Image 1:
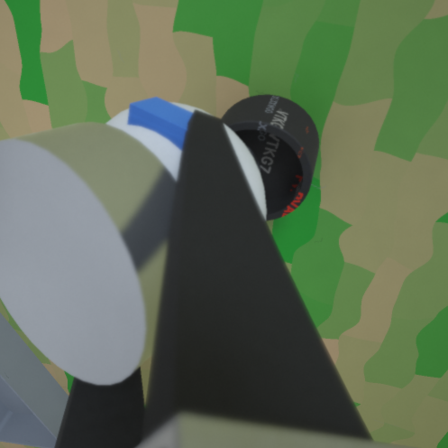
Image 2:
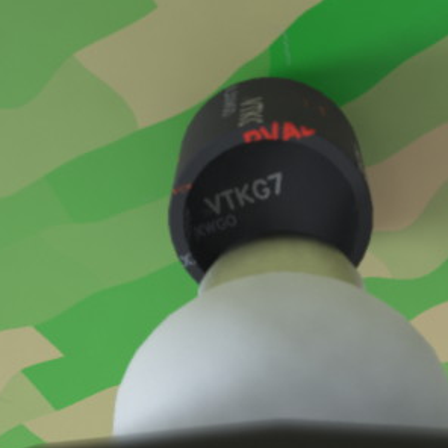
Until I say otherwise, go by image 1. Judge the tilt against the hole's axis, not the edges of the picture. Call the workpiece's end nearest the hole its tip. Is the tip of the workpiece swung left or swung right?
It's swung right.

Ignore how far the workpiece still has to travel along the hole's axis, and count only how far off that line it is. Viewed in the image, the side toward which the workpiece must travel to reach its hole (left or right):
Right

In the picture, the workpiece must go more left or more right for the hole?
More right

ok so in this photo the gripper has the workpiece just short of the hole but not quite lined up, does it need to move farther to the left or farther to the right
farther to the right

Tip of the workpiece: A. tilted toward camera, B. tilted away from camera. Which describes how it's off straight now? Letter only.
B

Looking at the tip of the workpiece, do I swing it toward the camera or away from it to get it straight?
Toward
